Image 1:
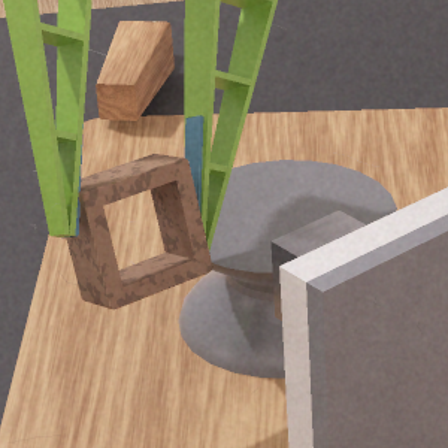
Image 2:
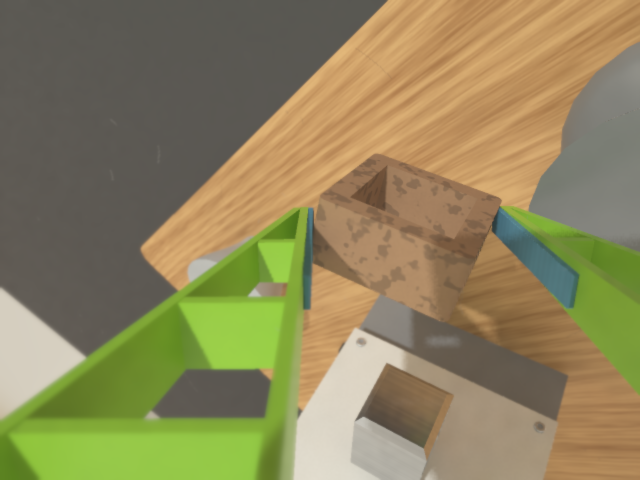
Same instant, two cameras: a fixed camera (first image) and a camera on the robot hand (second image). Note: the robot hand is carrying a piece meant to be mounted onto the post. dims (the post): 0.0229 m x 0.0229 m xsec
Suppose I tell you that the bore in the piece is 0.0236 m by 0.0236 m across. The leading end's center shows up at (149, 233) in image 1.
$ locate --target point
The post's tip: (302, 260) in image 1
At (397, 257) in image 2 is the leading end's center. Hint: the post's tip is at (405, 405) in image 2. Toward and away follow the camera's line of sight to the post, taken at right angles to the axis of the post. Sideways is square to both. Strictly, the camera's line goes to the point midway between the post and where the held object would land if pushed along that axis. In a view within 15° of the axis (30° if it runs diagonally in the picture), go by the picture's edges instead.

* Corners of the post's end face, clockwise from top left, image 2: (390, 366), (447, 394), (423, 448), (363, 416)
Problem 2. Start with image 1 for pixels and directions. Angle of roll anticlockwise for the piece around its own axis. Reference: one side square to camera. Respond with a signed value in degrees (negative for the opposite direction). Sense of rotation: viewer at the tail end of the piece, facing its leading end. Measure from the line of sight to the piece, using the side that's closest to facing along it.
-29.4
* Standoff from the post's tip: 51 mm
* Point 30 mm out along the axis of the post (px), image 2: (419, 352)
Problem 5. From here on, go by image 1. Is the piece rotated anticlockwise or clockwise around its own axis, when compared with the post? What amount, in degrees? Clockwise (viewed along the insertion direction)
1.6° anticlockwise
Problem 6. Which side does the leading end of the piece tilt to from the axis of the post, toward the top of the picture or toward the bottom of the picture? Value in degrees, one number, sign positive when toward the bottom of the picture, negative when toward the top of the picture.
-10.0
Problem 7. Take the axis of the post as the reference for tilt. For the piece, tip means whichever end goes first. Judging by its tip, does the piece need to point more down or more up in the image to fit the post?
down
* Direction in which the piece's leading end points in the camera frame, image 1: [0.61, 0.11, -0.78]
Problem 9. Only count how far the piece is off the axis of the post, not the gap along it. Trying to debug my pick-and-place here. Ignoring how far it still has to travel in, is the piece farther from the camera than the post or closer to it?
Closer
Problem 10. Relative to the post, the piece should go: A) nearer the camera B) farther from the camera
B
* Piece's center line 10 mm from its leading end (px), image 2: (409, 222)
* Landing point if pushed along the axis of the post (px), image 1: (267, 306)
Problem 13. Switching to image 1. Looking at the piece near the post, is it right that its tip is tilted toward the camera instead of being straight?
Yes
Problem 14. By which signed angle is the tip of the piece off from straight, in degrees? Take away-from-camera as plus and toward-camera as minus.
-14.4°
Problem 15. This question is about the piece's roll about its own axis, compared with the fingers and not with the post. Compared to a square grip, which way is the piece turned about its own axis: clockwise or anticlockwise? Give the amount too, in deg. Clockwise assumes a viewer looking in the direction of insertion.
27.0° clockwise
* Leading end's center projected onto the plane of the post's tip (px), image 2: (381, 364)
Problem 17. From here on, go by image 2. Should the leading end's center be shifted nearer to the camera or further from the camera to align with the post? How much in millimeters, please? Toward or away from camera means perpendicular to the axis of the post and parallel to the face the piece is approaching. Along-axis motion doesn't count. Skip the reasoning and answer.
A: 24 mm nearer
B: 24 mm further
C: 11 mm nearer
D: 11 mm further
C
